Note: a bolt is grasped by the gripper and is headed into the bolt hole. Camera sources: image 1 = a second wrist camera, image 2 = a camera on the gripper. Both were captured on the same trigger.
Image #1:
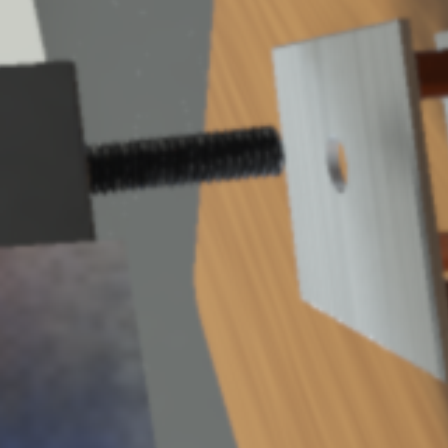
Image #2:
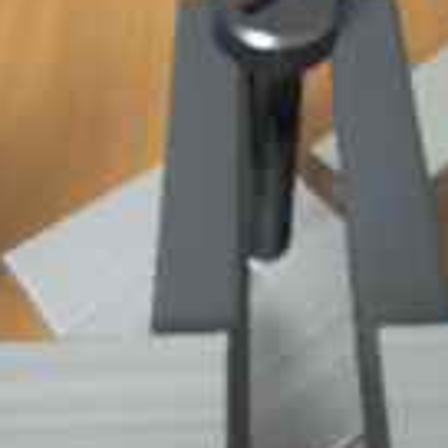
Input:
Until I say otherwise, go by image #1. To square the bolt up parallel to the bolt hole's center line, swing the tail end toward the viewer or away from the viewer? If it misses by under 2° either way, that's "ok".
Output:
away
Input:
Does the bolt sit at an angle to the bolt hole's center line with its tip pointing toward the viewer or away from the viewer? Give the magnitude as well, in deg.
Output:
5° away
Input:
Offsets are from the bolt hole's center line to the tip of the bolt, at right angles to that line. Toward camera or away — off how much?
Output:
1.8 mm toward the camera.
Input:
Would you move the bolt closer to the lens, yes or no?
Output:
No
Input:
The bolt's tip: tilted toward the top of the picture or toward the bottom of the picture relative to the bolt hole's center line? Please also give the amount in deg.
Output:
1° up
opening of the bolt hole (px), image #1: (336, 163)
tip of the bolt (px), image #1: (275, 150)
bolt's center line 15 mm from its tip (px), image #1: (145, 163)
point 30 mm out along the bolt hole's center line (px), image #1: (74, 185)
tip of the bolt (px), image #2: (264, 240)
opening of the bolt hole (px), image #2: (240, 283)
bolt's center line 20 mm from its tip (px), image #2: (270, 117)
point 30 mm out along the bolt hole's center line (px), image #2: (232, 85)
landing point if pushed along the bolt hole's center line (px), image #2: (265, 283)
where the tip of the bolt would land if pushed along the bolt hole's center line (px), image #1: (339, 145)
